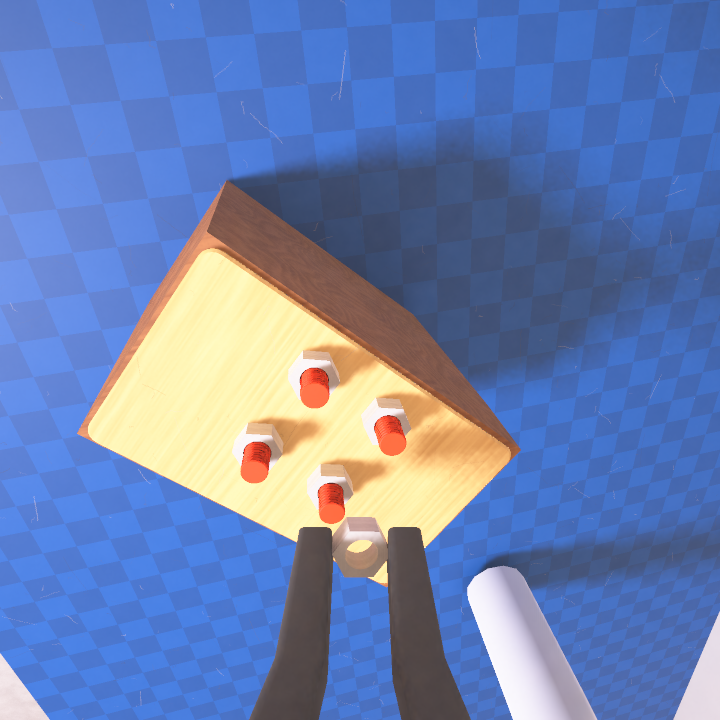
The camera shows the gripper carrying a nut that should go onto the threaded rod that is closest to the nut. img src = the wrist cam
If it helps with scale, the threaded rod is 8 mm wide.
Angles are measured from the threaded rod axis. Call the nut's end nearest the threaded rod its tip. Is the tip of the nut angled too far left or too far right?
Too far left
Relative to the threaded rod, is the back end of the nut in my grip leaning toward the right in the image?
Yes
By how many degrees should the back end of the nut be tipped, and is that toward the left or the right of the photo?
3°, toward the left.
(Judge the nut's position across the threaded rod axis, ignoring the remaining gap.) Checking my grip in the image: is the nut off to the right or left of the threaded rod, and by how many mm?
Right, 6 mm
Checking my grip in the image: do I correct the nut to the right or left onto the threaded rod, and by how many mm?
Left, 6 mm
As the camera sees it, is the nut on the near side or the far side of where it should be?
the near side
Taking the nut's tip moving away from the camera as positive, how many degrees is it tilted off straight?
9°
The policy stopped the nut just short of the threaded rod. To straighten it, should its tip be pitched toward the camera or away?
Its tip should be pitched toward the camera.
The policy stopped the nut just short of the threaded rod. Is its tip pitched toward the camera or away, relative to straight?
Its tip is pitched away from the camera.
